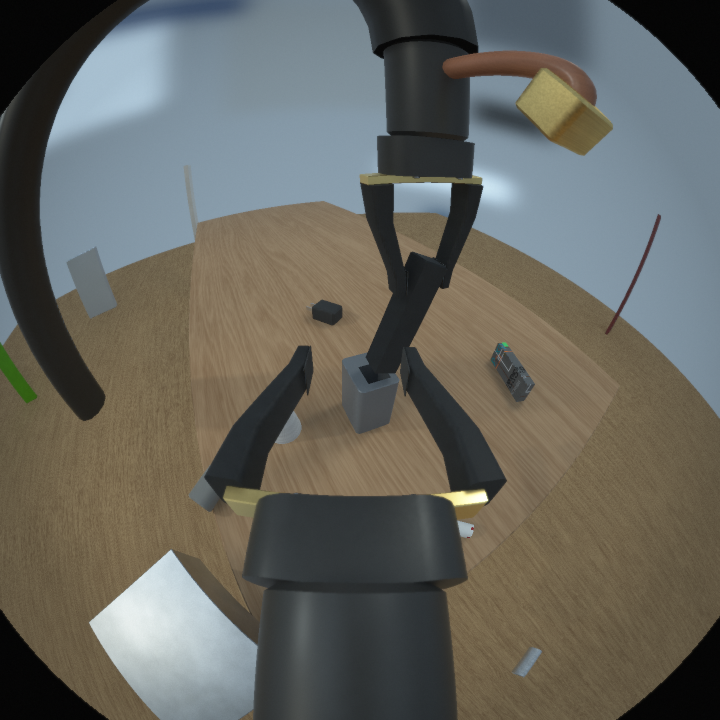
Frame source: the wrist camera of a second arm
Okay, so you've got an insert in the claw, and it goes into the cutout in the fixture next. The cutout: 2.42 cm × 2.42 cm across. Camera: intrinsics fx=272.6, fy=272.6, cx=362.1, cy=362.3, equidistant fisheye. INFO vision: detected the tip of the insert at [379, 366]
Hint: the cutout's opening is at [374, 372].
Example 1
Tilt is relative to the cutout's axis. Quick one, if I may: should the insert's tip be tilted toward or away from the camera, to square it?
Away

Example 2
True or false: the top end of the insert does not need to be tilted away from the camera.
True

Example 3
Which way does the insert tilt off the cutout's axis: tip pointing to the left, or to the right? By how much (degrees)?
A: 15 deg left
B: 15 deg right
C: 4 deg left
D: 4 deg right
A

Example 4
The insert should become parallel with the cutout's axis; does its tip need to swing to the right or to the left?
right

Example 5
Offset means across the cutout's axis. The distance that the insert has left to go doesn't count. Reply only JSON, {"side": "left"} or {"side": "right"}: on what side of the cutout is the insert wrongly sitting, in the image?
{"side": "right"}

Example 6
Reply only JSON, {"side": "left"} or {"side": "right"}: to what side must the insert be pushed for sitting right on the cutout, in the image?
{"side": "left"}

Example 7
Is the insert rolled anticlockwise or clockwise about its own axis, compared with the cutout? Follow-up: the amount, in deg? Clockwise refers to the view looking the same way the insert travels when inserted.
clockwise, 3 deg

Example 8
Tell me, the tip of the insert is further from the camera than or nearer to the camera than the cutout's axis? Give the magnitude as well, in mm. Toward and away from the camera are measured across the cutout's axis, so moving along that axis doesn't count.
nearer, 0.9 mm

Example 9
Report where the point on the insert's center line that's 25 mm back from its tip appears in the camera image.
[389, 345]

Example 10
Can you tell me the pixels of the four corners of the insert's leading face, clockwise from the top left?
[366, 359], [384, 359], [393, 373], [375, 373]

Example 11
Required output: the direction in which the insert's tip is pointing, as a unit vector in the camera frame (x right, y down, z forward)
[-0.33, 0.77, 0.54]

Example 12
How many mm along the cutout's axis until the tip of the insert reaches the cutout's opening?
9.7 mm

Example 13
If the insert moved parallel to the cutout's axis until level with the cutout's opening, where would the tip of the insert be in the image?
[378, 373]
